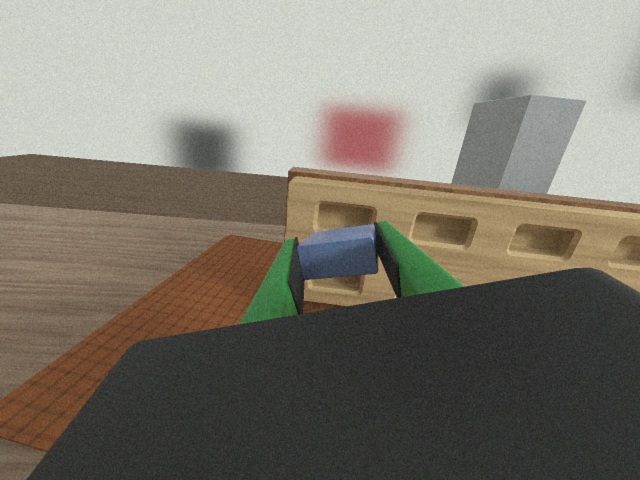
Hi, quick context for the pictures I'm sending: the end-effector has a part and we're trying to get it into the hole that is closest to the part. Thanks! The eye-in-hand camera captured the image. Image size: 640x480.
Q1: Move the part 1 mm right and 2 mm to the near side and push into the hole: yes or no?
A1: No. Swing the part's rear end 8° right and 9° to the far side, pivoting on its leading end. Turn it 17° clockwise, as seen from its rear end. Then make that move, and slide it straight in.
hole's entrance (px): (344, 219)
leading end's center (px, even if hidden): (344, 243)
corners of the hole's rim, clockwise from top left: (318, 203), (374, 210), (369, 235), (316, 229)
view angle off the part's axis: 16°
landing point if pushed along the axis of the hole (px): (343, 223)
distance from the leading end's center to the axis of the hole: 2 mm
